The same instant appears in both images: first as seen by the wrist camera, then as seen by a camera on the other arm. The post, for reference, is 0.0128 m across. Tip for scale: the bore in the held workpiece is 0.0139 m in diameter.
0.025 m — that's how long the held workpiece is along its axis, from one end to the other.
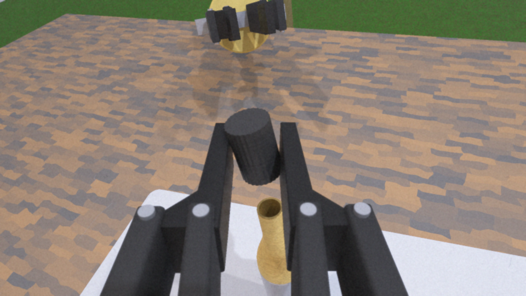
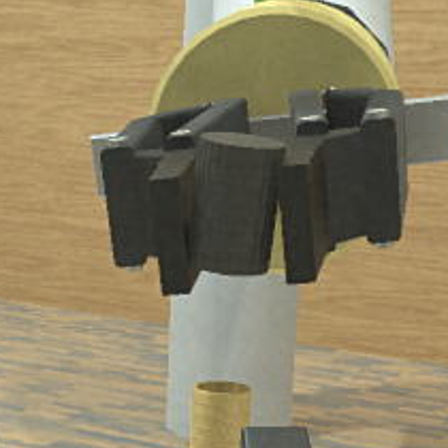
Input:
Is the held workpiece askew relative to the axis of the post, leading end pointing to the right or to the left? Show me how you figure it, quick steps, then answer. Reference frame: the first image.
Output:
Leading end at (262,170)
20 mm back along its center line: (250,132)
If it were straight, that would be at (254,134)
The difference has a component of 4.1 px to the left
At about 2.64 px/mm, that's 4.1 / 2.64 = 1.6 mm
Its tail end leans asin(1.6 / 20) = 5° that way, so its leading end points to the right
So: right
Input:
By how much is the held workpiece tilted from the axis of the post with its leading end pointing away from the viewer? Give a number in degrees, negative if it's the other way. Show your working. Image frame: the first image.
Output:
Leading end at (262,170)
20 mm back along its center line: (250,132)
If it were straight, that would be at (254,134)
The difference has a component of 3.5 px away from the viewer
At about 1.71 px/mm, that's 3.5 / 1.71 = 2.0 mm
Its tail end leans asin(2.0 / 20) = 6° that way, so its leading end points toward the viewer
So: -6
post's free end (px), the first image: (269,207)
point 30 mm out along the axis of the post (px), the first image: (260,164)
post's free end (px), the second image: (221,387)
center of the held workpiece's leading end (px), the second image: (227,265)
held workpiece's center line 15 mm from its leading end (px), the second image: (236,192)
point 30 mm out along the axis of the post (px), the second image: (228,245)
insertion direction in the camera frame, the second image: [-0.03, 0.94, 0.33]
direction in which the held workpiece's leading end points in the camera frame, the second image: [-0.10, 0.90, 0.43]
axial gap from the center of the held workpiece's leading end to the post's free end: 25.9 mm
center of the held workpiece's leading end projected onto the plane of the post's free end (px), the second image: (221,387)
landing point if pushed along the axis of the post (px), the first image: (269,207)
